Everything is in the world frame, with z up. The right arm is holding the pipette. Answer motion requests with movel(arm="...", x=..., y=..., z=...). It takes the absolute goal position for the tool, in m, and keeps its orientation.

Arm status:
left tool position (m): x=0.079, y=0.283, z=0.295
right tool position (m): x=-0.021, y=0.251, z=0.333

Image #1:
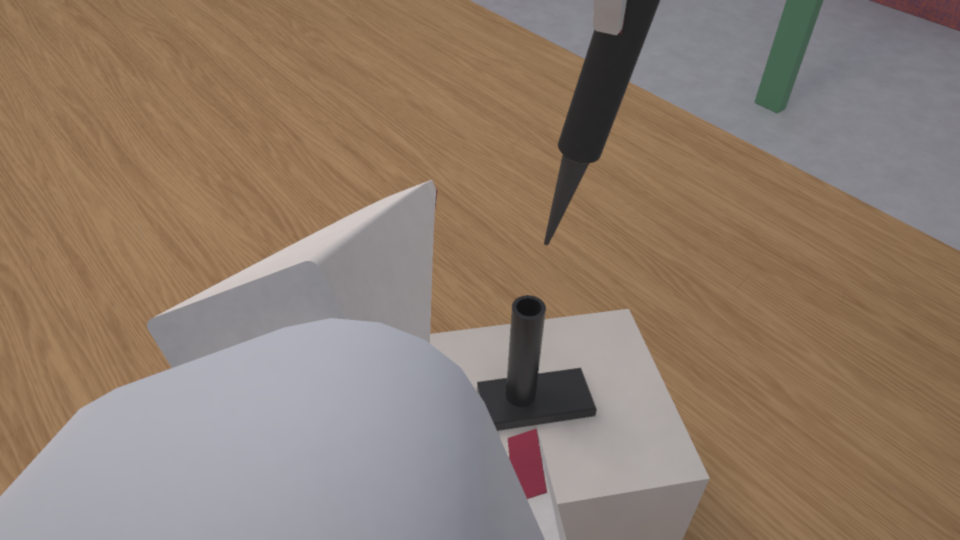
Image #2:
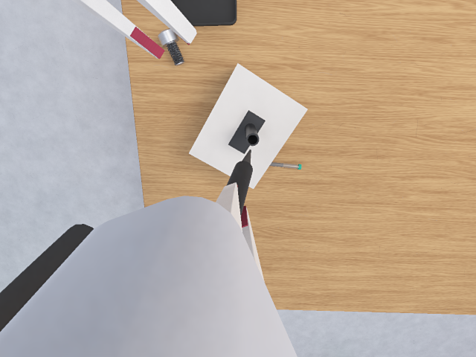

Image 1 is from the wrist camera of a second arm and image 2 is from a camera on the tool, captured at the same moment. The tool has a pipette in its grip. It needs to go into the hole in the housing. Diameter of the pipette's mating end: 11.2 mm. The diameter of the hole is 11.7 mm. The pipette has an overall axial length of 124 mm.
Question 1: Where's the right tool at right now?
x=-0.021, y=0.251, z=0.333
